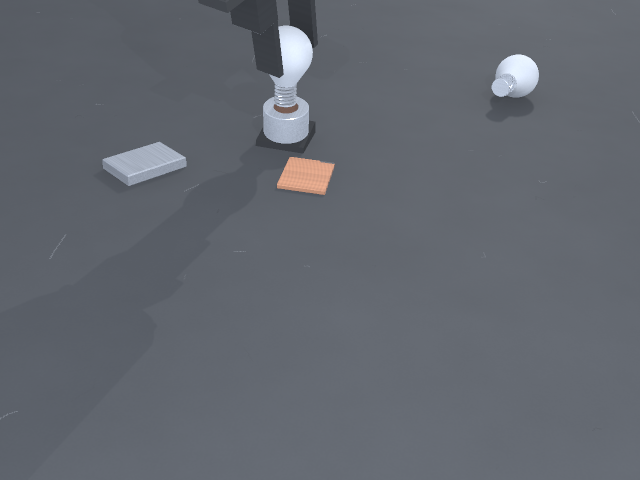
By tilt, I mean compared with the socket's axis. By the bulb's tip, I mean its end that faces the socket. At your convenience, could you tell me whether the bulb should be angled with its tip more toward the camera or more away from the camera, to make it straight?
Away
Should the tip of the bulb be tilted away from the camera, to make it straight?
Yes
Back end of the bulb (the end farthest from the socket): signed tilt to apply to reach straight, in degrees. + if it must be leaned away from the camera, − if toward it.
-8°
